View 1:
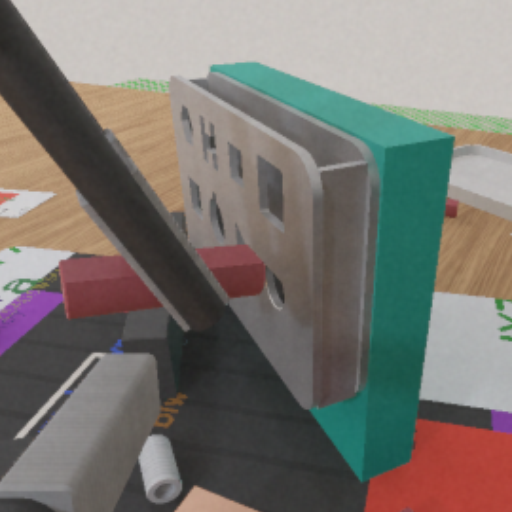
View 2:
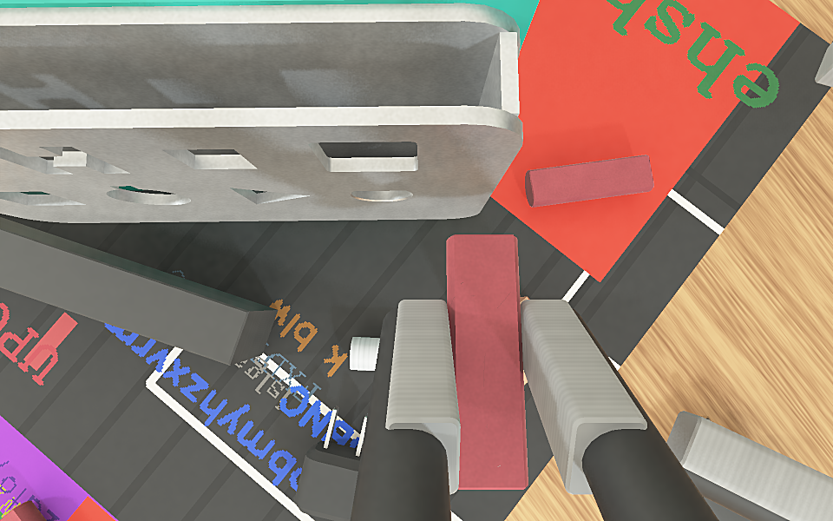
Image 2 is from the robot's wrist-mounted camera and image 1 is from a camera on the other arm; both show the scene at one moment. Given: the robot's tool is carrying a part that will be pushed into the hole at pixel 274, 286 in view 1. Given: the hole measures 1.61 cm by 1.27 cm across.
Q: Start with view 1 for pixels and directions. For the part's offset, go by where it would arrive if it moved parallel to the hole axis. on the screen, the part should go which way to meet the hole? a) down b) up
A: a

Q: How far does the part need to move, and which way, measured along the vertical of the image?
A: 7.0 mm toward the bottom

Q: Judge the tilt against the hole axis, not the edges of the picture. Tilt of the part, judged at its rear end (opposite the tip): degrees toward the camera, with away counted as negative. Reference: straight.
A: 3°

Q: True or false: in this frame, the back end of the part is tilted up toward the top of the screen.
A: True

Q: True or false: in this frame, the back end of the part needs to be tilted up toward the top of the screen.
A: False

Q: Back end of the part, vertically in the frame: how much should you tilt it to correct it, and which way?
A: 7°, down

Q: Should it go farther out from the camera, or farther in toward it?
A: Farther out from the camera, 32.0 mm.

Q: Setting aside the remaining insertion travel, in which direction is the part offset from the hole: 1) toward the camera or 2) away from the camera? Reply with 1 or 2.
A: 1

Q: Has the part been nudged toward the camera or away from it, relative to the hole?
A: Toward it
